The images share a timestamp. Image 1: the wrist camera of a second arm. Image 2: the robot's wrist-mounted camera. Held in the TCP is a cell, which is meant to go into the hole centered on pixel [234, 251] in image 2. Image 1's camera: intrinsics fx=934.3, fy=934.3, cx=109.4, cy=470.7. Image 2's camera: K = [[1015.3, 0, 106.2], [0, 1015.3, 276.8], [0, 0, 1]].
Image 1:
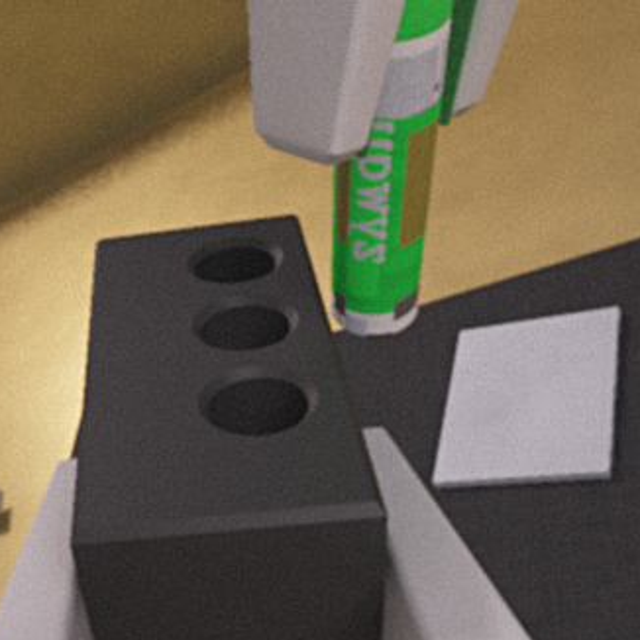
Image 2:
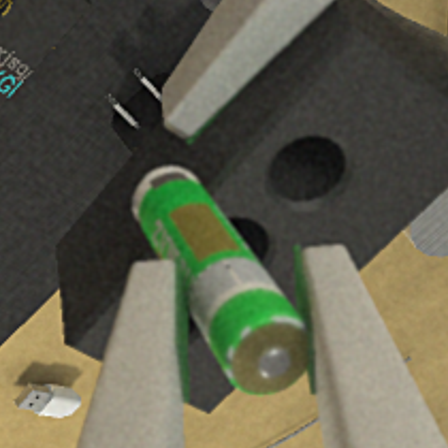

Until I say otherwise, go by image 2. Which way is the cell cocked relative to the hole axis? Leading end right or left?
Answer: Left

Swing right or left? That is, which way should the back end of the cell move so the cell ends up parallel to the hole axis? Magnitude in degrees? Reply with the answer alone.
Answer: Left, 10 degrees

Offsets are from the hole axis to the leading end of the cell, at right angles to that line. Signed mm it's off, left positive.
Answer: 7.7 mm

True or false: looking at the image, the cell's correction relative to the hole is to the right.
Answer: True

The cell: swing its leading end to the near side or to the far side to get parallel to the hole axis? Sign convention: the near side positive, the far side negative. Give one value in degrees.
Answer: +6

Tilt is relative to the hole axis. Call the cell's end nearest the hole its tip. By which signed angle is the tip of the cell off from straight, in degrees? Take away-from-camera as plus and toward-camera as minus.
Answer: +6°

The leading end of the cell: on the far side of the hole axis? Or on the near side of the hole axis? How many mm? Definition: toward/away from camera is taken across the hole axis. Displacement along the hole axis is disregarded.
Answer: Near side, 14.1 mm

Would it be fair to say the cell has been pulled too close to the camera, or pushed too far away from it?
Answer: pulled
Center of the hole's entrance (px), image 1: (244, 321)
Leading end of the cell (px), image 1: (373, 309)
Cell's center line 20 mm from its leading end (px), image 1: (382, 171)
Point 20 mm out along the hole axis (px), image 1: (234, 173)
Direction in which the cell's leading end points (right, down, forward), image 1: [0.17, 0.62, 0.77]
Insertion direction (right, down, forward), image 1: [0.15, 0.76, 0.63]
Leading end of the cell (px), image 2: (166, 198)
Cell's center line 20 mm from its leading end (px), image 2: (206, 260)
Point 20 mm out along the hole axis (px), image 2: (260, 334)
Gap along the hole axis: 1.1 mm
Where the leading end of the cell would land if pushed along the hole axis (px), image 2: (165, 194)
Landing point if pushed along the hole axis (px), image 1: (372, 316)
